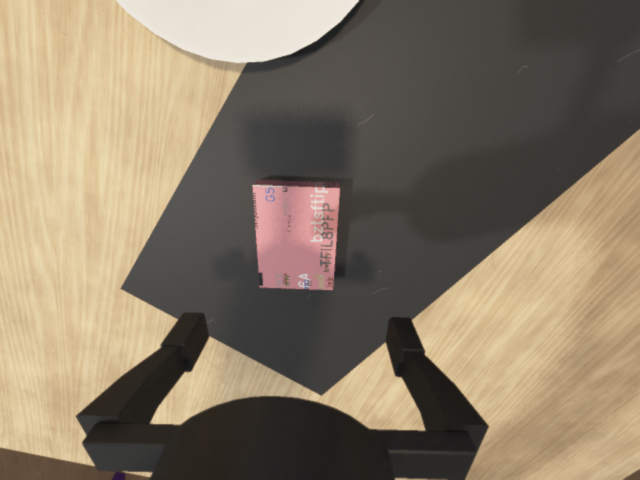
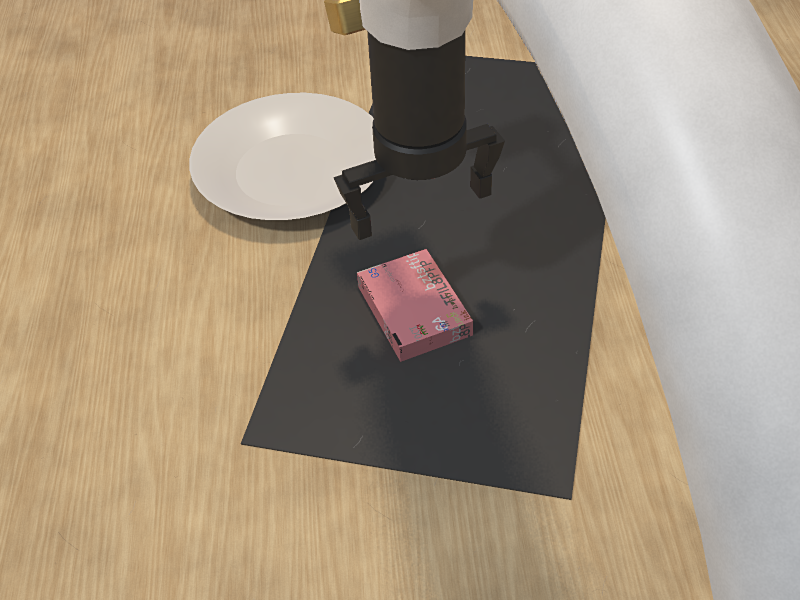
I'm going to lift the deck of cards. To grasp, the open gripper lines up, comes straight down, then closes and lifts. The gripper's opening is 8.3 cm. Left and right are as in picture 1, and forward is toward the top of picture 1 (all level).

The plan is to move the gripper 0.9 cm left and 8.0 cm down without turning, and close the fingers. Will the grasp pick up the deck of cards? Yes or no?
No
